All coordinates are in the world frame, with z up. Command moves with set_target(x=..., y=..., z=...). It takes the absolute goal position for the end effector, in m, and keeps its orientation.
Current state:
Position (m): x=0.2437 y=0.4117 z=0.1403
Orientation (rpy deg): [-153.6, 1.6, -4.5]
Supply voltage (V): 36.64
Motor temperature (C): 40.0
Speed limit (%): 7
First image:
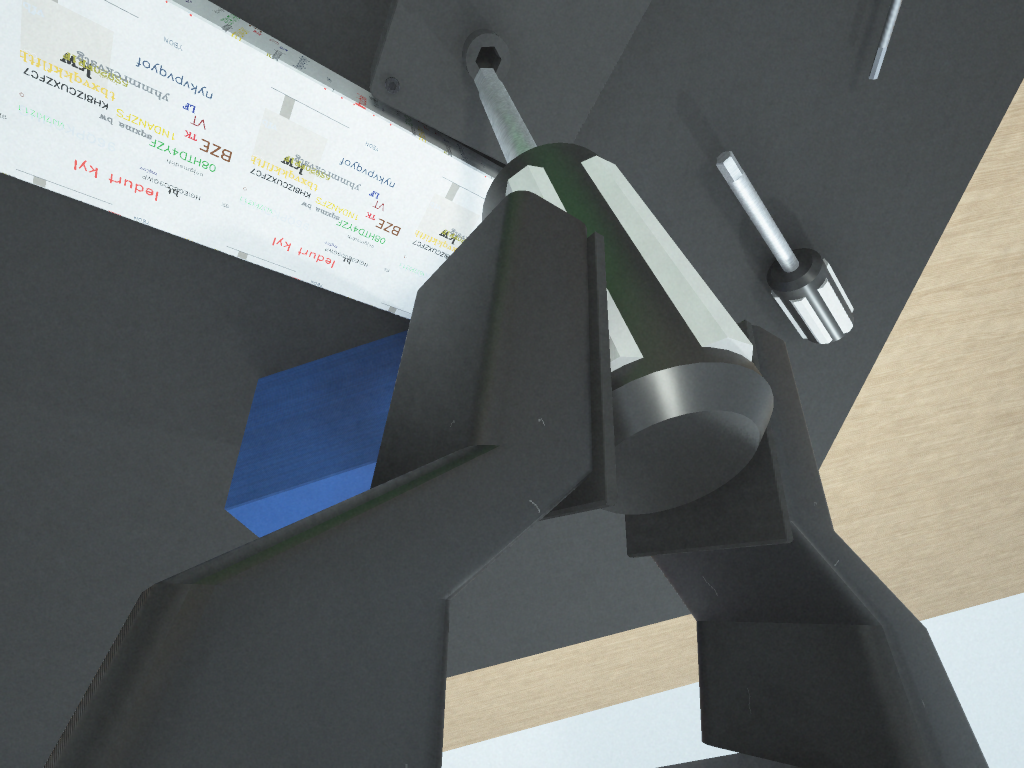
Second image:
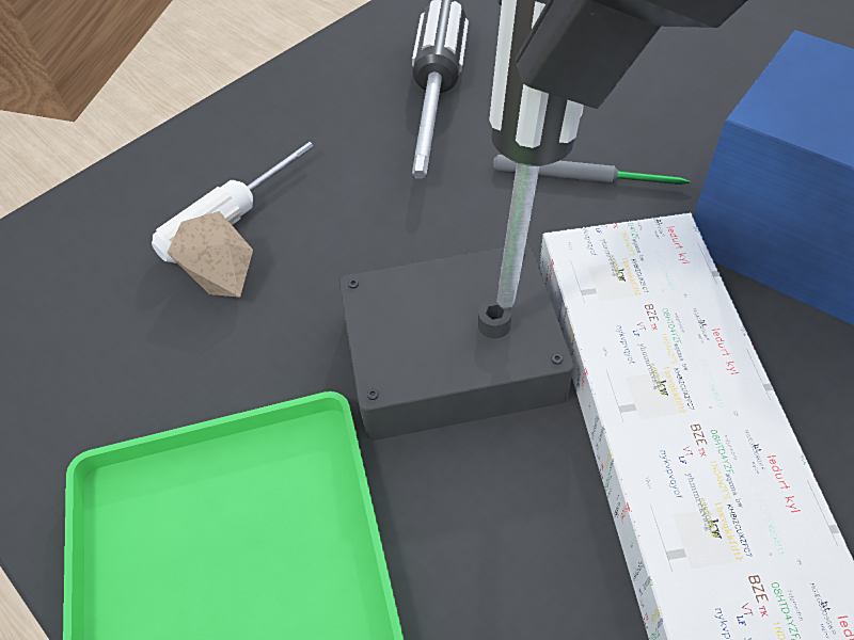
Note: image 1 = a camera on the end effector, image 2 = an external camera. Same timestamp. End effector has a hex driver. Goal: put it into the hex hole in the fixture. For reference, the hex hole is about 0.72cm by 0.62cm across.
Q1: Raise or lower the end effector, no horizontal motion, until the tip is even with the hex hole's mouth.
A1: set_target(x=0.2437, y=0.4117, z=0.1359)
